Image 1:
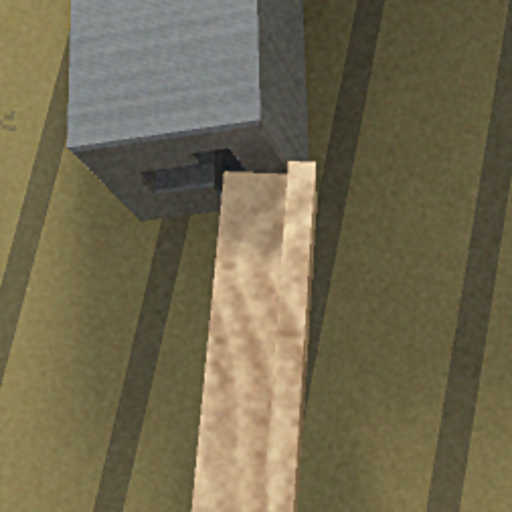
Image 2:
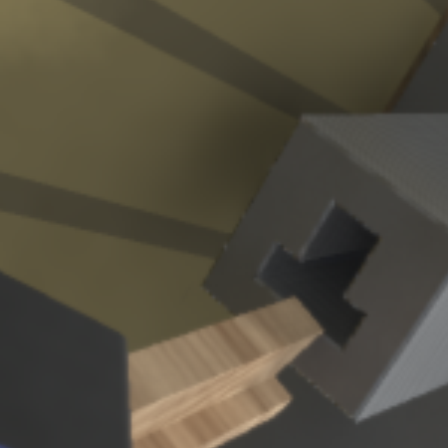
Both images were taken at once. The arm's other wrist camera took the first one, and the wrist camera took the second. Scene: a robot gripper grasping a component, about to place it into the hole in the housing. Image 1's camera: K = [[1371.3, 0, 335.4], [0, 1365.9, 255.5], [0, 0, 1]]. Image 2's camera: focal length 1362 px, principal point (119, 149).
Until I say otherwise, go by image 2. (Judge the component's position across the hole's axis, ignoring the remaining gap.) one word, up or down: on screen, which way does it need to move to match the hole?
up
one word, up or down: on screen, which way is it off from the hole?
down
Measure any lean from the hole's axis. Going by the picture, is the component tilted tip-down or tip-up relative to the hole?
tip-up
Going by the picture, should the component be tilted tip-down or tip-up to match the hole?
tip-down
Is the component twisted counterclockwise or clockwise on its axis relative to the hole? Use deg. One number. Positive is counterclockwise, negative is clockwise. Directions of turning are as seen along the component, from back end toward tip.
-13
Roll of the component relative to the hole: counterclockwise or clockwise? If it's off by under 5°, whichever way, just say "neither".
Clockwise
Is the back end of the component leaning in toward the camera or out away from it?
toward
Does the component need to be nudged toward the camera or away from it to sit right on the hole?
Toward it
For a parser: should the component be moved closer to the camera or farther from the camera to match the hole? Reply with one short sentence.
It should be moved closer to the camera.
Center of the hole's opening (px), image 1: (194, 177)
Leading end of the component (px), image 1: (270, 183)
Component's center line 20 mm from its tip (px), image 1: (256, 363)
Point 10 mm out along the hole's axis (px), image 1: (195, 265)
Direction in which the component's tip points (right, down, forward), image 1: [0.05, -0.90, 0.44]
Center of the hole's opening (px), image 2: (326, 267)
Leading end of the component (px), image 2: (274, 345)
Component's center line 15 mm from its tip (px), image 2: (205, 374)
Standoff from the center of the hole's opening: 2.1 mm
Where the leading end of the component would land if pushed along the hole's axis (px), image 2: (285, 342)
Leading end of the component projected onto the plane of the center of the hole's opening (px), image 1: (270, 164)
